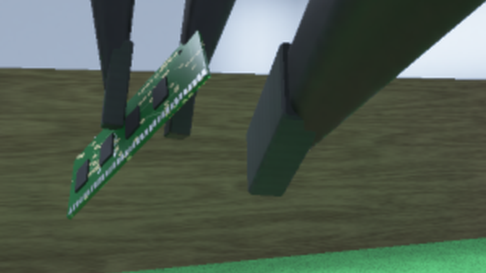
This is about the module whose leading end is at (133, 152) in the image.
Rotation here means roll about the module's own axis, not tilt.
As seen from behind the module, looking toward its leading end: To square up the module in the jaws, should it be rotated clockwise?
yes

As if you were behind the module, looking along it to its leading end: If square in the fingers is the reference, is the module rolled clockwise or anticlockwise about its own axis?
anticlockwise

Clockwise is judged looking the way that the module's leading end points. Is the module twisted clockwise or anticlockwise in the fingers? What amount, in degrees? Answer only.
anticlockwise, 32°

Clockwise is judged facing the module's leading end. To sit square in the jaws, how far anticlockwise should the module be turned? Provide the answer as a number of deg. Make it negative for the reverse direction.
32

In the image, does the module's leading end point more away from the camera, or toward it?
toward
